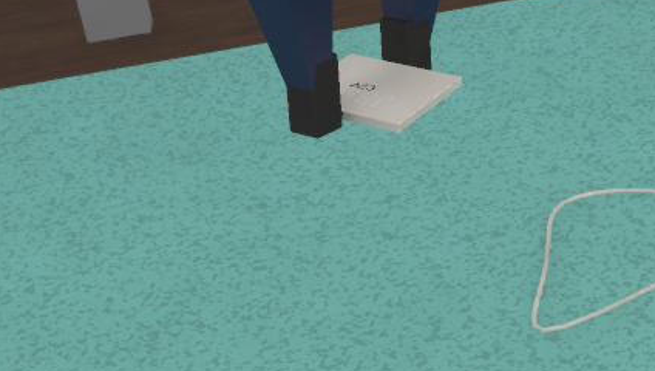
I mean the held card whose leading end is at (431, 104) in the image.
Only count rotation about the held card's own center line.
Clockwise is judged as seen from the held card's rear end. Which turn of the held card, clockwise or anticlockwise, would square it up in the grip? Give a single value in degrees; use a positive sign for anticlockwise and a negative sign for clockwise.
9
